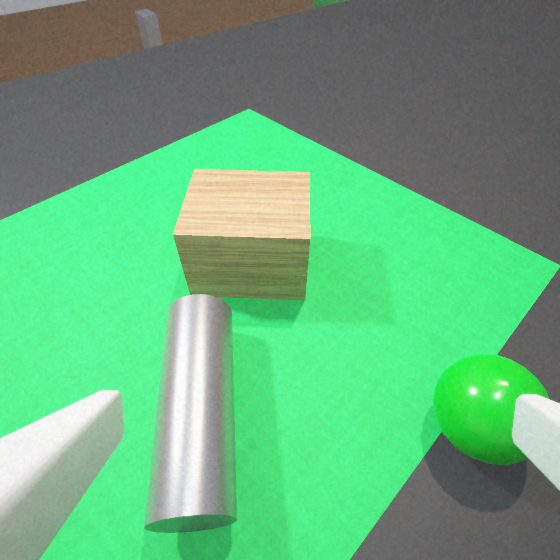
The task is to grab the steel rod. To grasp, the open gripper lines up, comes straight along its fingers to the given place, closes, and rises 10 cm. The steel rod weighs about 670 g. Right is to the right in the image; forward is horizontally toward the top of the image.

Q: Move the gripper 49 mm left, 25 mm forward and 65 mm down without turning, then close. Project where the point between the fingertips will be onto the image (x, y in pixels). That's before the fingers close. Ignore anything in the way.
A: [194, 416]

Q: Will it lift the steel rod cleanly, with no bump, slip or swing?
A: Yes.

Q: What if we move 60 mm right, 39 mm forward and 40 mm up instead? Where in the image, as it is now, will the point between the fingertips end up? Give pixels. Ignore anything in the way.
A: [547, 212]

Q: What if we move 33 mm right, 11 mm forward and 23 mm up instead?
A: [456, 337]

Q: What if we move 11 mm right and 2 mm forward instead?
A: [358, 410]

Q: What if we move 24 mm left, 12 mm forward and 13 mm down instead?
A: [238, 393]
